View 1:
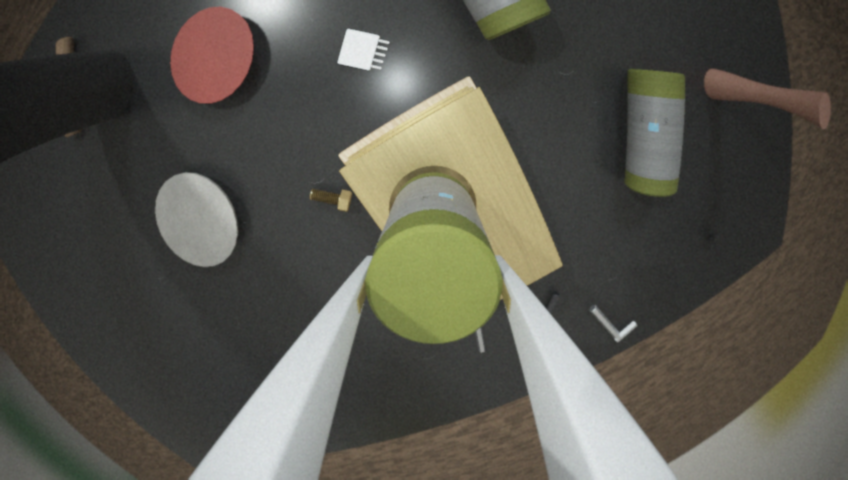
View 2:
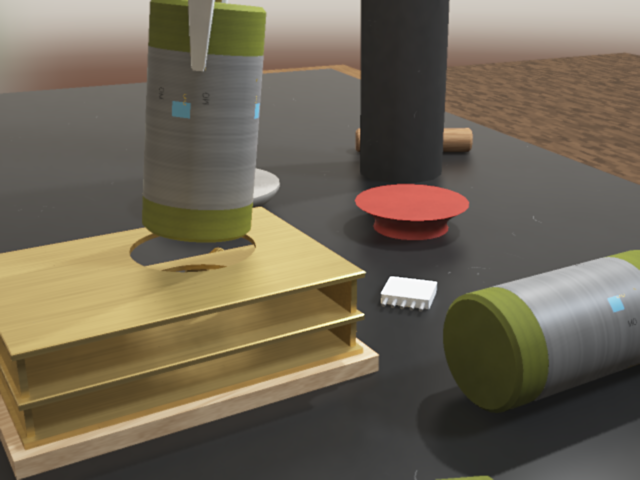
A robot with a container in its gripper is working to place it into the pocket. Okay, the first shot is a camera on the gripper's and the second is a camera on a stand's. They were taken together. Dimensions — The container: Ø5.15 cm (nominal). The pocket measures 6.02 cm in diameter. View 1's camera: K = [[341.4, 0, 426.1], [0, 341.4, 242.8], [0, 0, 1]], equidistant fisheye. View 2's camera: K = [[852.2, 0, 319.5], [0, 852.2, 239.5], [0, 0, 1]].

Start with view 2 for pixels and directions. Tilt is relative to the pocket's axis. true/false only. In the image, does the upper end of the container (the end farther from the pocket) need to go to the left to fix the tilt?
true
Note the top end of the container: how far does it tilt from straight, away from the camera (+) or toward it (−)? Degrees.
5°
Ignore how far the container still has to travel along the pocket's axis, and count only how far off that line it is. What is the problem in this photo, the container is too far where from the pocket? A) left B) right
B
